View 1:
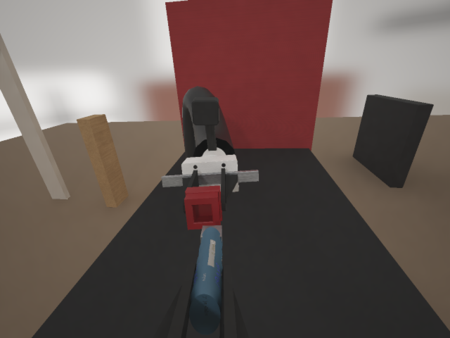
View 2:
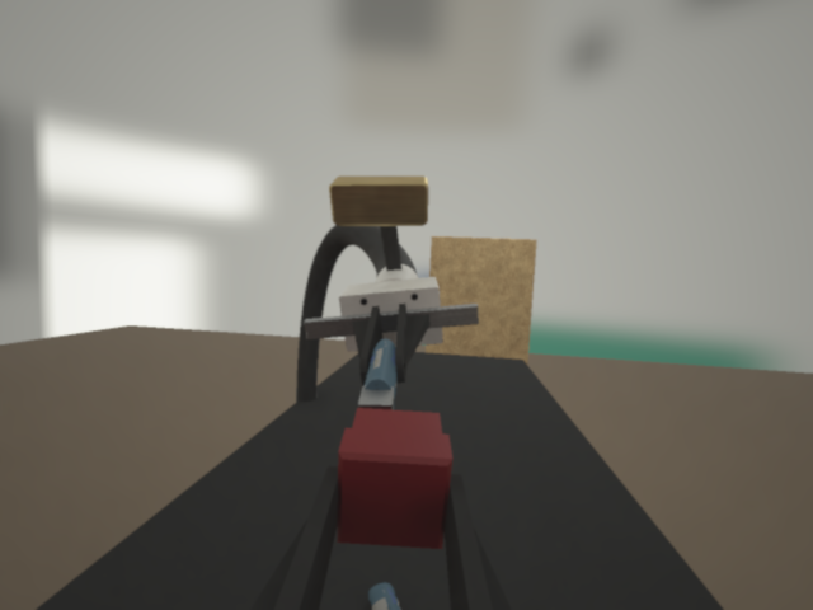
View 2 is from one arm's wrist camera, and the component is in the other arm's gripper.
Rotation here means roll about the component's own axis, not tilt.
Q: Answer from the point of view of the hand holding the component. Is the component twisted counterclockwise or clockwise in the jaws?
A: Counterclockwise

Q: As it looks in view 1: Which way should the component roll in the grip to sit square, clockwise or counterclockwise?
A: Clockwise

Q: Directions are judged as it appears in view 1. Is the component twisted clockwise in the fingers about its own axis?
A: No

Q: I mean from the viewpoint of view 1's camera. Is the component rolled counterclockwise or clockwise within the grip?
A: Counterclockwise
